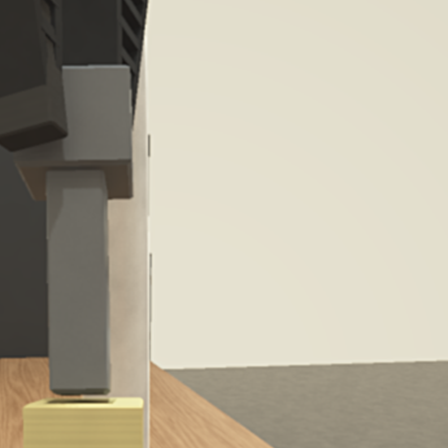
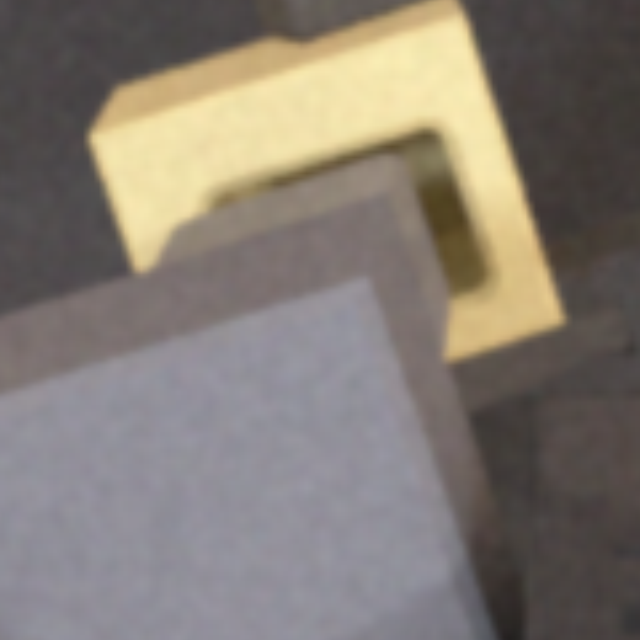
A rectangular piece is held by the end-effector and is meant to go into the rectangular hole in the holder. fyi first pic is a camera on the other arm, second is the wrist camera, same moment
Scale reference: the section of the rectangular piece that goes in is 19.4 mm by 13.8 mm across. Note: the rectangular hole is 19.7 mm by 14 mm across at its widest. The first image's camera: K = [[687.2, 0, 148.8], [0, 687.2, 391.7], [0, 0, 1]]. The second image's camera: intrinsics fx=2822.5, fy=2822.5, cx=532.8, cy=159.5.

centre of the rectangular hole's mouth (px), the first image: [81, 401]
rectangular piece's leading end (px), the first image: [81, 394]
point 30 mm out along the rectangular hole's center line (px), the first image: [81, 277]
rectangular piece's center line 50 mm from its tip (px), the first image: [78, 194]
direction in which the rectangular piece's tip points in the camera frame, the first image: [0.02, 1.00, -0.04]
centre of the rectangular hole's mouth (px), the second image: [349, 245]
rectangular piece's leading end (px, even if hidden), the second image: [312, 265]
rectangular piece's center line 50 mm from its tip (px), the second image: [253, 450]
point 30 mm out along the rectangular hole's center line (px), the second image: [352, 323]
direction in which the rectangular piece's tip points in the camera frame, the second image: [0.00, -0.19, 0.98]
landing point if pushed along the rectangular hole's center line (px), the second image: [312, 261]
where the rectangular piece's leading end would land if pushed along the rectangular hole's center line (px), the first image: [81, 400]
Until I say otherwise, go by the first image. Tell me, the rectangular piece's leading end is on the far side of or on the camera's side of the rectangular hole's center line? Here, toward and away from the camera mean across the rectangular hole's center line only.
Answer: far side
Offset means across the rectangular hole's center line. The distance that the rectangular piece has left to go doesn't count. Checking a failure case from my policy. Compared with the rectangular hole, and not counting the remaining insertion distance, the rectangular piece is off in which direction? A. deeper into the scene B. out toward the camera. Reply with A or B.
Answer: A
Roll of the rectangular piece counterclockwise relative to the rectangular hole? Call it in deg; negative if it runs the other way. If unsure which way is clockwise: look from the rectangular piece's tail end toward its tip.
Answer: 1
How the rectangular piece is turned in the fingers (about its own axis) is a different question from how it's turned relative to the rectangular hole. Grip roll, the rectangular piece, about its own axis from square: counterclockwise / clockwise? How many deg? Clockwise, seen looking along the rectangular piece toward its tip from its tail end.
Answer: counterclockwise, 20°
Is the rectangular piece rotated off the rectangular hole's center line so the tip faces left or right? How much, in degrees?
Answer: right, 1°
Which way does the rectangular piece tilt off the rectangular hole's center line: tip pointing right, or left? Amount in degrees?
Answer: right, 1°
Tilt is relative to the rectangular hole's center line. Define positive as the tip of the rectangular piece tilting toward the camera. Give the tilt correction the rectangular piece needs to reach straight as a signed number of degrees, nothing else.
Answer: -5
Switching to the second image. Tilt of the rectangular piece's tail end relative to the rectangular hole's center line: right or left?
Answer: left
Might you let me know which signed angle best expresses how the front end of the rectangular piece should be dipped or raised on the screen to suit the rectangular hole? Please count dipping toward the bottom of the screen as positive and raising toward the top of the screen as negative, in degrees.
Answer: +2°
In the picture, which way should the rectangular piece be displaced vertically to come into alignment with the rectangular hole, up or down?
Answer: Up
